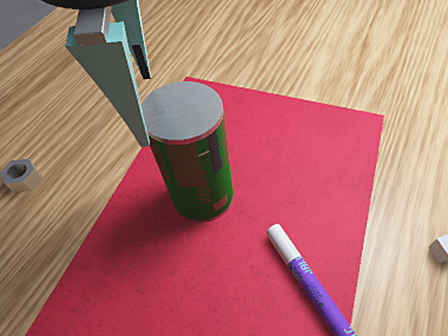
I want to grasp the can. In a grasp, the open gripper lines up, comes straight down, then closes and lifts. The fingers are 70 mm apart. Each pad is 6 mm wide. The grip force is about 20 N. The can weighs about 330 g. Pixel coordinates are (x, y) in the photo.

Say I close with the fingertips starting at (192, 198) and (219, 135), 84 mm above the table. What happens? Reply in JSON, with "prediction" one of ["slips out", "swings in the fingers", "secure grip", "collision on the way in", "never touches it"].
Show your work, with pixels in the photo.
Way in: a finger hits the can at (211, 100).
Answer: {"prediction": "collision on the way in"}
